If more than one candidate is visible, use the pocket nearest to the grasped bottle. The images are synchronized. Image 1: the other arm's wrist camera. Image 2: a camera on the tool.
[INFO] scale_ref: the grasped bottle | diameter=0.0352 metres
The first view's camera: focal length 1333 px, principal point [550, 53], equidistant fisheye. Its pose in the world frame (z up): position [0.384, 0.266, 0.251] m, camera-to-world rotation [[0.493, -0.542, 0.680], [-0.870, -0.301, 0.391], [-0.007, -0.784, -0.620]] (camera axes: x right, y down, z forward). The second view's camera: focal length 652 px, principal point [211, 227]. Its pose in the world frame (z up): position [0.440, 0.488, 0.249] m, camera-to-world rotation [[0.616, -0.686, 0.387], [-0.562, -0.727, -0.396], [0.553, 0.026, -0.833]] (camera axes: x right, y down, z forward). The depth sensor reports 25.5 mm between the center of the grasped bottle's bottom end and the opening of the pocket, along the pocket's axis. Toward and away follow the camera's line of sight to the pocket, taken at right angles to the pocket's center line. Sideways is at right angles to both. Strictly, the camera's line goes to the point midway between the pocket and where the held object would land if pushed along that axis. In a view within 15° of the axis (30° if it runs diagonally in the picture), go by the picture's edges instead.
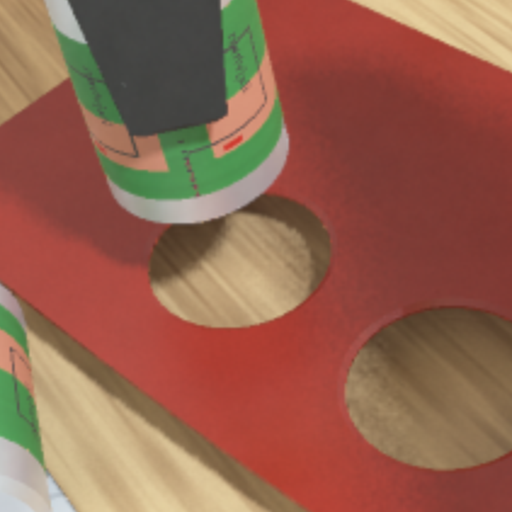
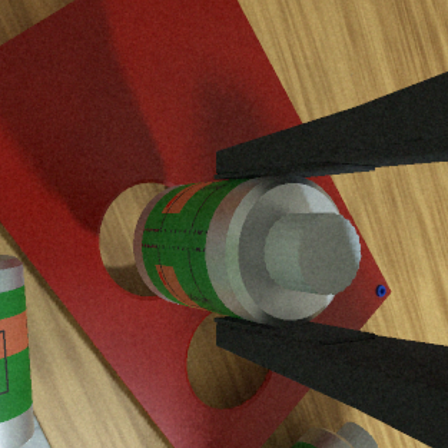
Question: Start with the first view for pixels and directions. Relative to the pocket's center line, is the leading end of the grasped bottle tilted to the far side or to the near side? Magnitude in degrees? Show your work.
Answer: If it were straight, the grasped bottle would be seen about 49° from end-on
It's seen about 50° from end-on
Its tail end leans 50 - 49 = 1° to the far side, so its leading end points to the near side
Final answer: 1 deg to the near side
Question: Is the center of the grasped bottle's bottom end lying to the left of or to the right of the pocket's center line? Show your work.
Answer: Leading end at [199, 164], pocket at [238, 253]
Gap along the axis ≈ 25.5 mm
Pushed straight in, it lands at [222, 257]
Its miss has a component of 15.8 px left
Scale that way ≈ 4.9 px/mm
Offset = 15.8 / 4.9 = 3.2 mm
Final answer: Left
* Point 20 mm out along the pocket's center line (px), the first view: [221, 182]
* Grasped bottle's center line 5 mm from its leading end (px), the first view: [193, 145]
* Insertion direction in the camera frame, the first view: [0.01, 0.78, 0.62]
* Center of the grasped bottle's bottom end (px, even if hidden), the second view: [184, 244]
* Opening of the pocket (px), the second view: [153, 239]
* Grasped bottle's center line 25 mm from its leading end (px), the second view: [230, 247]
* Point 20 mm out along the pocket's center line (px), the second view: [184, 242]
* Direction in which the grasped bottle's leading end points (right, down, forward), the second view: [-0.51, -0.01, 0.86]
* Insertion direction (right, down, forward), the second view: [-0.55, -0.03, 0.83]
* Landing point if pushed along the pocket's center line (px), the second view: [144, 240]
